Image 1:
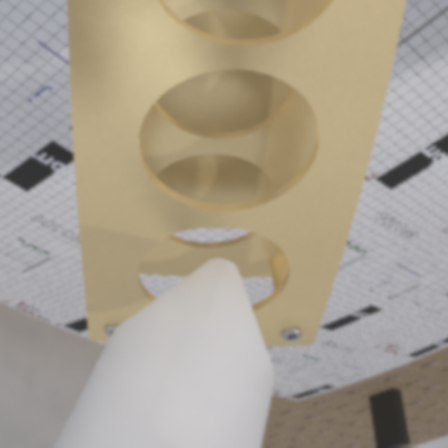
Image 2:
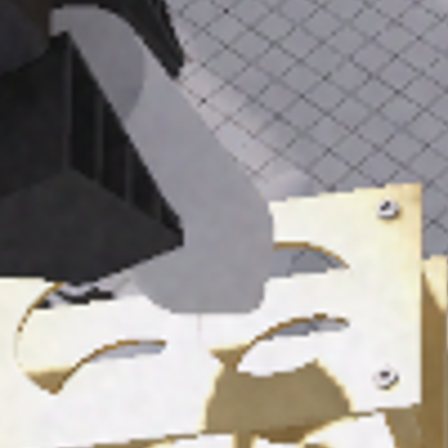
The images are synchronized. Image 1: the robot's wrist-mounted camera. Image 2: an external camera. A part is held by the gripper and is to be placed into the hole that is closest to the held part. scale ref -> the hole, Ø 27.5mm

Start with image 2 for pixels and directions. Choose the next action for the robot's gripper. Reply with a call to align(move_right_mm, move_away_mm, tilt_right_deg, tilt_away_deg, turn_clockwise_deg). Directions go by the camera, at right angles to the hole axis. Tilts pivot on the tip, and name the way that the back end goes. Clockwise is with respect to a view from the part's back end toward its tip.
align(4.1, -2.3, 9, 12, 0)
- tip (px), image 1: (221, 271)
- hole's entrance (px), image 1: (213, 277)
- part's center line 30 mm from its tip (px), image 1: (175, 407)
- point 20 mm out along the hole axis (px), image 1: (217, 368)
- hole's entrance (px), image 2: (277, 306)
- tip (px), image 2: (246, 297)
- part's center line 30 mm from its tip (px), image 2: (185, 224)
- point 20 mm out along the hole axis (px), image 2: (247, 230)
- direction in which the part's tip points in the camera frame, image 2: [0.25, 0.42, 0.87]
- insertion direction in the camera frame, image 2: [0.19, 0.64, 0.74]
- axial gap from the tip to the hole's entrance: 2.2 mm
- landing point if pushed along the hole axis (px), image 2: (250, 305)
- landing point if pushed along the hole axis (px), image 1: (220, 261)
